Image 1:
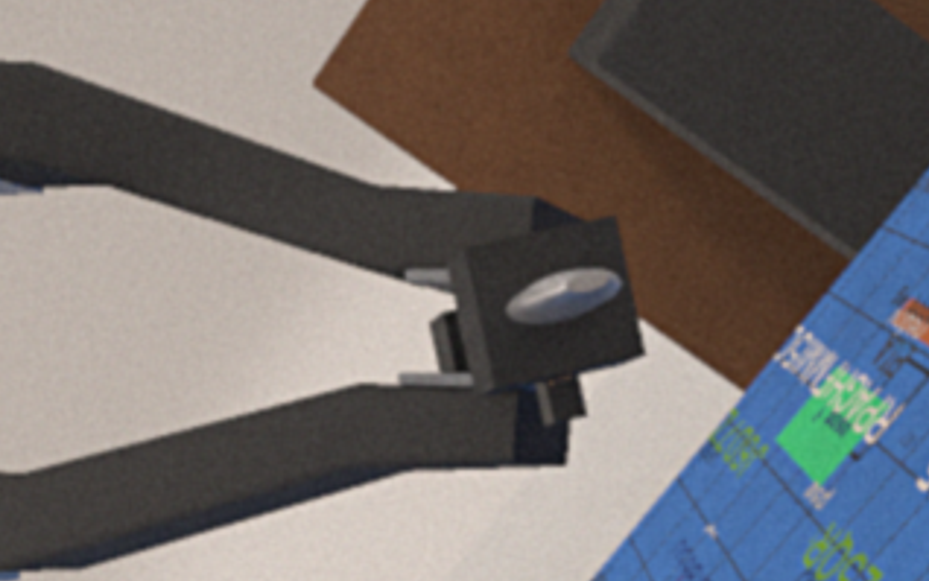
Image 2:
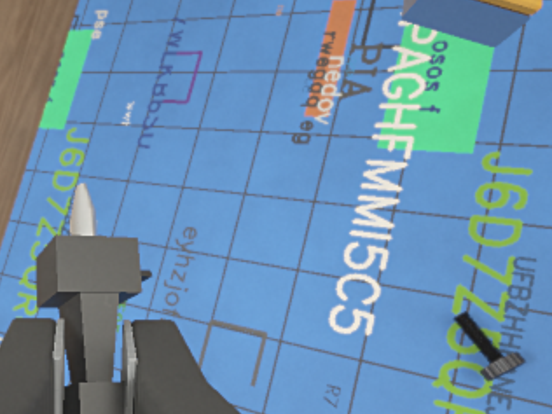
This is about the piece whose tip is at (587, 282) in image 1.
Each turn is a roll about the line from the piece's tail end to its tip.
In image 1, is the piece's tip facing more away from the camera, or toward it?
Toward
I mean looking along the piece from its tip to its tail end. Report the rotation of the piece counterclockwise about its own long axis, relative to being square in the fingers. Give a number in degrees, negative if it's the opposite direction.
16.3
